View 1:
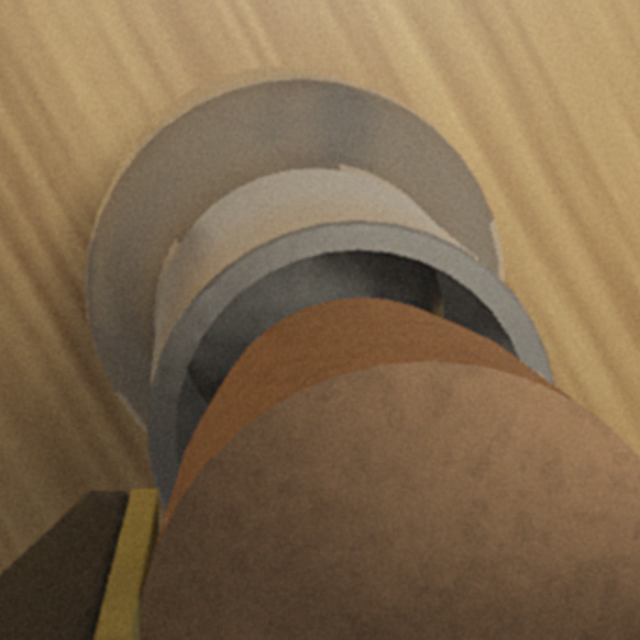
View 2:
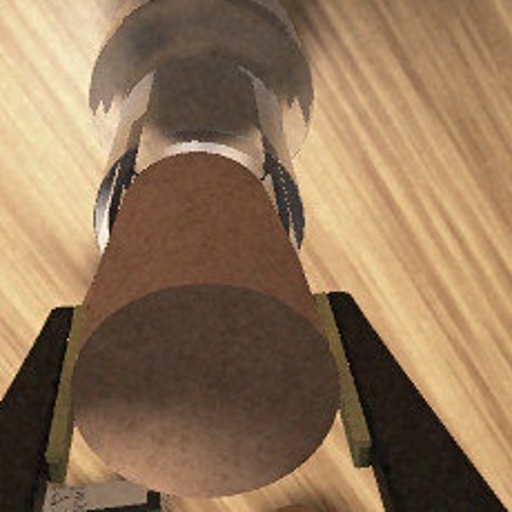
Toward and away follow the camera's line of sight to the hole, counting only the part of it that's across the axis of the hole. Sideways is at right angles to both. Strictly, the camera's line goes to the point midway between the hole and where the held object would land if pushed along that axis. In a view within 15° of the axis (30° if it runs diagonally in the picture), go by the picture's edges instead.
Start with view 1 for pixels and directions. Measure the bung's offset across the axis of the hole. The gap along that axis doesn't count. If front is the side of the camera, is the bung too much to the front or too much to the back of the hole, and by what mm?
Too much to the back, 1.7 mm.

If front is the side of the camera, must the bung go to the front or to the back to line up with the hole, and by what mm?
To the front, 1.7 mm.

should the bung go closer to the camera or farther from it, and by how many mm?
closer to the camera, 1.7 mm

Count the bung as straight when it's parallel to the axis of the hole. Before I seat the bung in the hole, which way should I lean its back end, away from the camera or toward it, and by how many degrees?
Away from the camera, by 3 degrees.
